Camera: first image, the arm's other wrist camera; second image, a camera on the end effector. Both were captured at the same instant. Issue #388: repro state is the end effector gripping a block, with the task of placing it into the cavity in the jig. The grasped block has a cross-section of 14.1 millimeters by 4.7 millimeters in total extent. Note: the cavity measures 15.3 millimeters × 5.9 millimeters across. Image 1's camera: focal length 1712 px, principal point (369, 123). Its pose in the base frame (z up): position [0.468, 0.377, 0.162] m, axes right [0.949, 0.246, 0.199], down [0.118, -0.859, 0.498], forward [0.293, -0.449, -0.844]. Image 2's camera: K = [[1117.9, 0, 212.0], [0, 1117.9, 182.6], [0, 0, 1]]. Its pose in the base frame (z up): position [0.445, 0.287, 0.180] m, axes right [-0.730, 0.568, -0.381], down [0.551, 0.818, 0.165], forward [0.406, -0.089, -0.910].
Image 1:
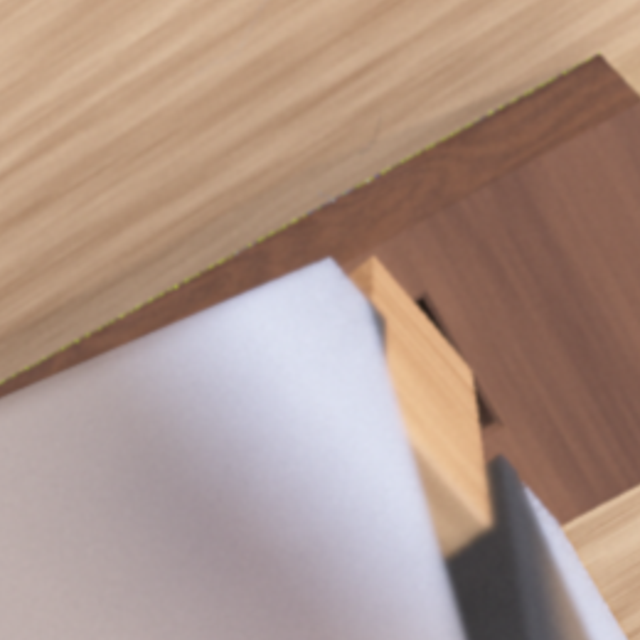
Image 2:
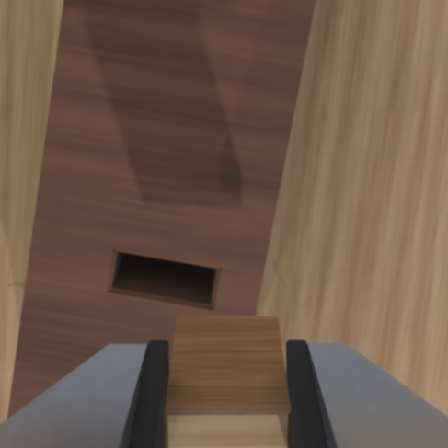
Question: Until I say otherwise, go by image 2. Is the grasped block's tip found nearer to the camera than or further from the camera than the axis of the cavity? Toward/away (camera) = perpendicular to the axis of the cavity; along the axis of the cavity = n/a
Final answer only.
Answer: further
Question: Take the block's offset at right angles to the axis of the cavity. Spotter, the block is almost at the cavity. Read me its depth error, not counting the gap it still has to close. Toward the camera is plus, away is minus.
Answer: -1.7 mm
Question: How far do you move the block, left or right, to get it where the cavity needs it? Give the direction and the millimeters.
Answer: 10.2 mm left
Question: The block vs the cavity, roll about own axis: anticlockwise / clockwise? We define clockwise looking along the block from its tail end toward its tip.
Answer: anticlockwise
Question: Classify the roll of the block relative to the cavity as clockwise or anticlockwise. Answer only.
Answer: anticlockwise
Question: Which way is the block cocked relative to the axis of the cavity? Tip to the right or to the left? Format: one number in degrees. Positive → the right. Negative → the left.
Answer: -0.9
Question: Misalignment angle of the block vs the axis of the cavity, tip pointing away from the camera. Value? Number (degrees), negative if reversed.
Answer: 1.9
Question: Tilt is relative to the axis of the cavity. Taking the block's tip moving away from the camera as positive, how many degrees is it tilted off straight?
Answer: 1.9°
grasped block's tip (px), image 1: (402, 327)
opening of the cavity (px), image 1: (434, 376)
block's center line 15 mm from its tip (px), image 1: (404, 387)
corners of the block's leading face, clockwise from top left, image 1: (333, 286), (373, 254), (470, 369), (431, 399)
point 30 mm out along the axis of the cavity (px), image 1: (457, 503)
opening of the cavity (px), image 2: (163, 279)
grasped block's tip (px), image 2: (227, 330)
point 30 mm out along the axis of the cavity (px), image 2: (146, 357)
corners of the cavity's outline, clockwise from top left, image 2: (116, 252), (216, 269), (210, 305), (111, 288)
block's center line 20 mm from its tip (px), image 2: (227, 386)
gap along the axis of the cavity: 13.1 mm
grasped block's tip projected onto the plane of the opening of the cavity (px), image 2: (228, 299)
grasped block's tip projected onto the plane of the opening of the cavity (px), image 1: (396, 284)
